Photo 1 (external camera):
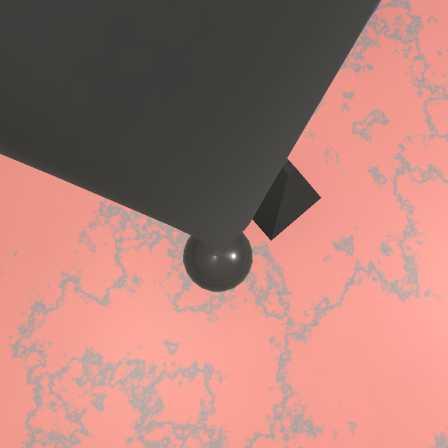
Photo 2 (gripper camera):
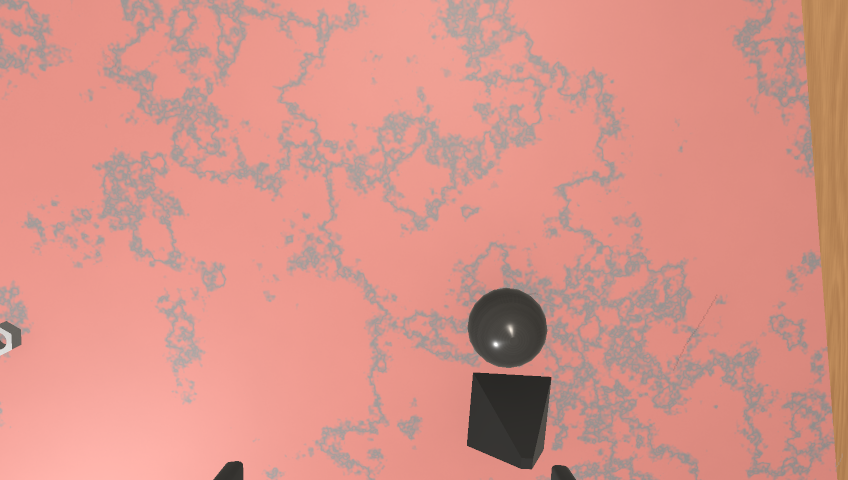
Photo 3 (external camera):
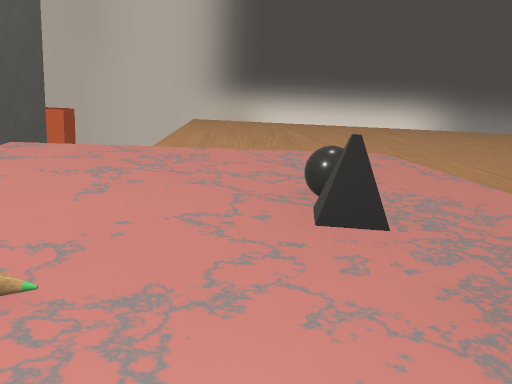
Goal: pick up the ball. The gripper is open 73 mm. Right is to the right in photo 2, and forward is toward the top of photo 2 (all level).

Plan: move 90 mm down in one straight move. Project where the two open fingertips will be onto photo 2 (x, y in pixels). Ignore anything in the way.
[311, 343] and [497, 346]

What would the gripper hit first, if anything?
Nothing
